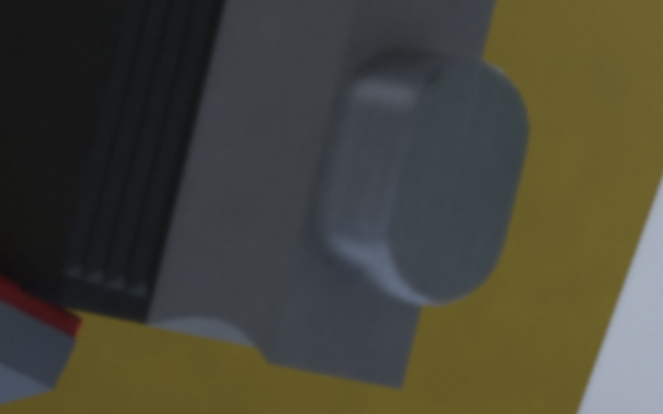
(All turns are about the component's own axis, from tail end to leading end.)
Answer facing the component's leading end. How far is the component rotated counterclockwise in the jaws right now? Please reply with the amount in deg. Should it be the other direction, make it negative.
14
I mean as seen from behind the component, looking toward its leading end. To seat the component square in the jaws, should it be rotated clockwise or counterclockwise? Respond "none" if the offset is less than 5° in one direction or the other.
Counterclockwise
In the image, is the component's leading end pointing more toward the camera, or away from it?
Toward
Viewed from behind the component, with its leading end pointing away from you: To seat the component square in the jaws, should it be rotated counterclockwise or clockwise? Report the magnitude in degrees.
Counterclockwise, 14°
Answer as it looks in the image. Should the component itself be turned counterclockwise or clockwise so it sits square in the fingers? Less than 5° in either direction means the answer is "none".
Clockwise
